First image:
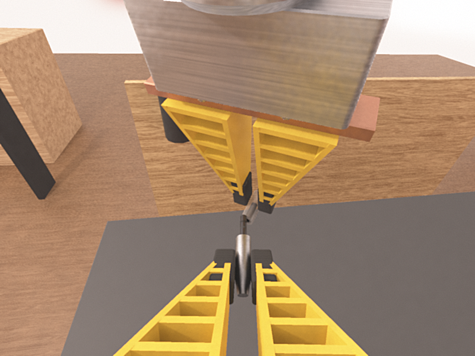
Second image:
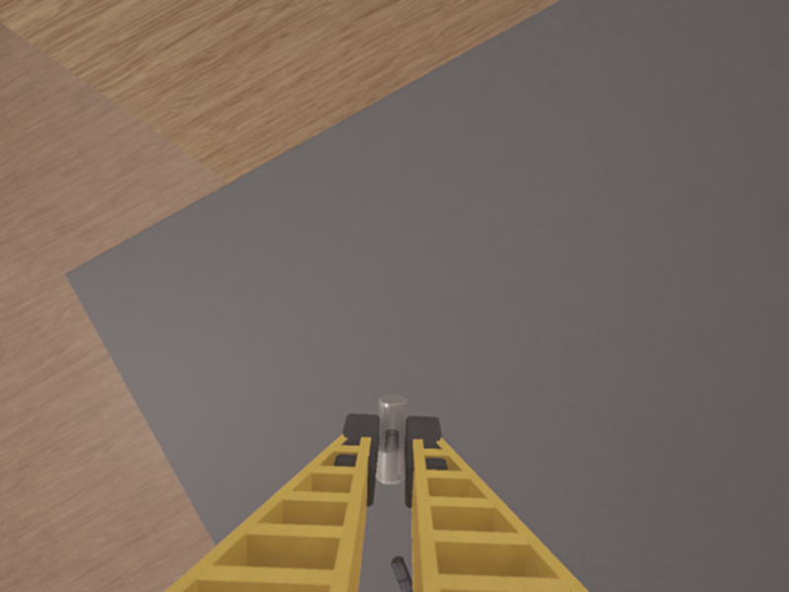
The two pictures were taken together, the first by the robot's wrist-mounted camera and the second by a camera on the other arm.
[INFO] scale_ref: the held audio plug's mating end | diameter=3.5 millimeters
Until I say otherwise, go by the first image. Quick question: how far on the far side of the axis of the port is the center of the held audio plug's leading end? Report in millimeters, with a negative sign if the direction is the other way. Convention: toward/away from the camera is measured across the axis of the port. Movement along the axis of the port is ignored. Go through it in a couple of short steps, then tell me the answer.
The first image: tip at (243, 215), port at (246, 220)
The second image: tip at (396, 559), port at (390, 476)
Let g be the gap along the axis, d the offset away from the first image's camera, and s the offset to the right in the first image
s ≈ -2.8 mm
In the first image it looks -1.4 mm out along the axis: 0.84 g + 0.54 d + 0.01 s = -1.4
In the second image it looks 19.4 mm out along the axis: 0.87 g - 0.47 d - 0.12 s = 19.4
Solving: g = 11.2 mm, d = -19.9 mm
Answer: -19.9

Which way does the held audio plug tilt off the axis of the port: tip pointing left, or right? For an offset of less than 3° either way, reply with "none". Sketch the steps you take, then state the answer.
Tip at (243, 215)
30 mm back along its center line: (243, 268)
If it were straight, that would be at (219, 263)
The difference has a component of 23.8 px right
At about 2.15 px/mm, that's 23.8 / 2.15 = 11.1 mm
Its rear end leans asin(11.1 / 30) = 22° that way, so its tip points left
Answer: left
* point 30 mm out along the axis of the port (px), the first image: (226, 260)
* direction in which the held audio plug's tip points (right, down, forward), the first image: [0.02, -0.73, 0.69]
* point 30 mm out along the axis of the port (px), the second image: (386, 569)
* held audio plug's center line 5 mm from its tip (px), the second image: (403, 576)
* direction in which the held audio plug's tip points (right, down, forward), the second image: [-0.34, -0.93, -0.11]
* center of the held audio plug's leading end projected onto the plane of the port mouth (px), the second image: (398, 518)
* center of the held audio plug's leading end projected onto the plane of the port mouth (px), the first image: (251, 201)
